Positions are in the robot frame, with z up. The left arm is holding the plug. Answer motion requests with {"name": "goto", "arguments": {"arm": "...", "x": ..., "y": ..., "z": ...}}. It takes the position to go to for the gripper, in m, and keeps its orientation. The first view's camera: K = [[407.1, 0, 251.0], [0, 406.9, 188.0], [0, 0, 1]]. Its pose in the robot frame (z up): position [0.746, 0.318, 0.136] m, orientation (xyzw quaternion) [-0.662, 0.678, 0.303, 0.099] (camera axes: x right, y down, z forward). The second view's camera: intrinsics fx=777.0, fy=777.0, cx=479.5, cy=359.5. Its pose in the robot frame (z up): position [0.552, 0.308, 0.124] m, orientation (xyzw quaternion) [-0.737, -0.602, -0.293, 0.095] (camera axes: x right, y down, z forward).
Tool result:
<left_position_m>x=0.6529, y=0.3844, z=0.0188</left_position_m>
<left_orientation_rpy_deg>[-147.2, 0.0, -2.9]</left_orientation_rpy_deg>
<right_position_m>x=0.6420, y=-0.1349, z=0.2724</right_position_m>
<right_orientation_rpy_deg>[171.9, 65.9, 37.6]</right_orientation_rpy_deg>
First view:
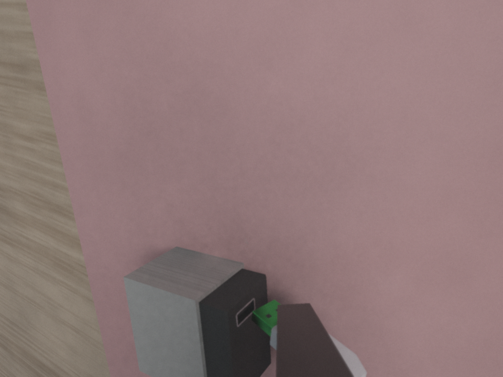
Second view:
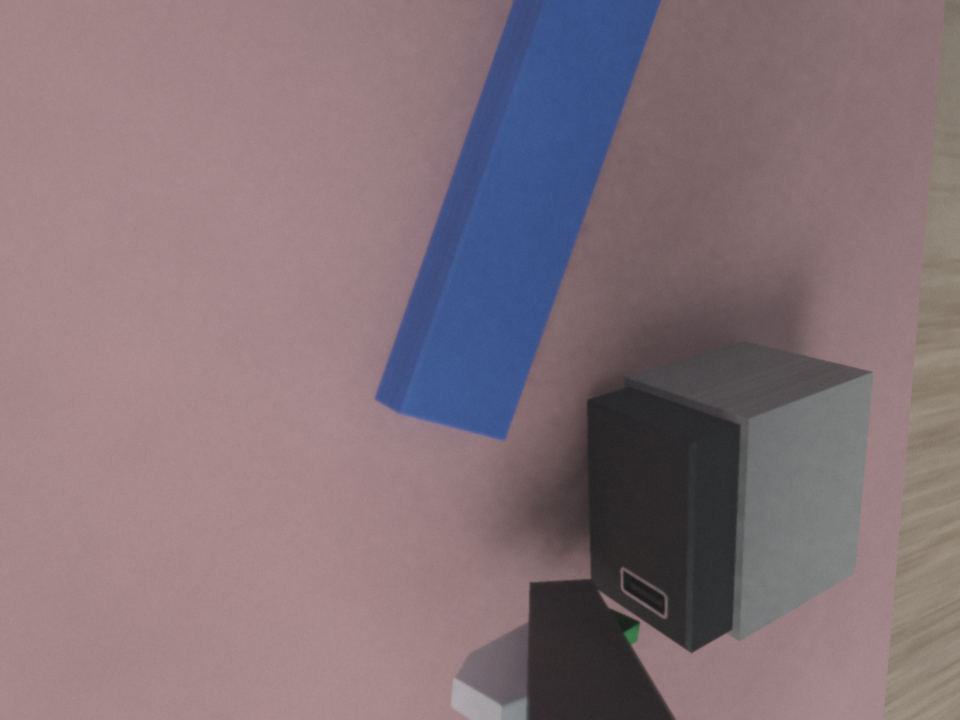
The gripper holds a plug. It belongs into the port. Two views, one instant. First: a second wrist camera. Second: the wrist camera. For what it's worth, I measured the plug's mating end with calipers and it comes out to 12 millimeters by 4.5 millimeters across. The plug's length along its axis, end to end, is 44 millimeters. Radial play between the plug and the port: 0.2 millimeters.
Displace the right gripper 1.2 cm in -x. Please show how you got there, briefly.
Now at x=0.6420, y=-0.1349, z=0.2724
Move by x=-0.0120, y=0.0000, z=0.0000
x: 0.6420 - 0.0120 = 0.6300
y: -0.1349 + 0.0000 = -0.1349
z: 0.2724 + 0.0000 = 0.2724
=> {"name": "goto", "arguments": {"arm": "right", "x": 0.6300, "y": -0.1349, "z": 0.2724}}

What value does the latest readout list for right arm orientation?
[171.9, 65.9, 37.6]
